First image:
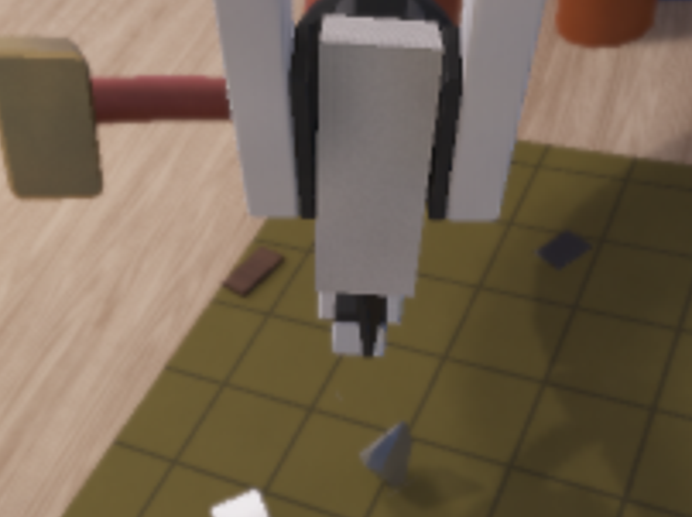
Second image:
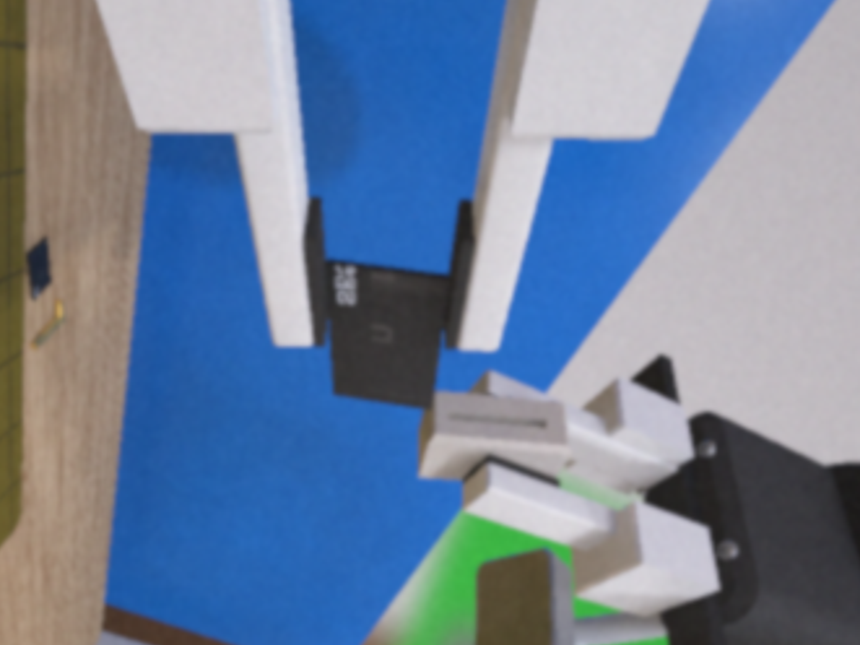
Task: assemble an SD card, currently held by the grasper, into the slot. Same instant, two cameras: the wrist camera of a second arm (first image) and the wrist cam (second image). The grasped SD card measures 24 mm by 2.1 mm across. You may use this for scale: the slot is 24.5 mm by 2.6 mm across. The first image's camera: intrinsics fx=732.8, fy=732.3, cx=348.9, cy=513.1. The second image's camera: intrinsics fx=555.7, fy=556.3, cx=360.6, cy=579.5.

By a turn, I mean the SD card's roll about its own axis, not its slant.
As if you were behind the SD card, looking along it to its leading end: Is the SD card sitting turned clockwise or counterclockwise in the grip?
clockwise
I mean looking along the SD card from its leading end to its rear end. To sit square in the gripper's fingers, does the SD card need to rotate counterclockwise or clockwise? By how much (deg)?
10° clockwise
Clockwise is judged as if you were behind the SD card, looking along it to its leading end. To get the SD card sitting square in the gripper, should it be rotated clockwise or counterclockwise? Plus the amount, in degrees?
10° counterclockwise
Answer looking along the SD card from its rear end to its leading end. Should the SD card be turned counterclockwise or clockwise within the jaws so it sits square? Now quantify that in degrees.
10° counterclockwise
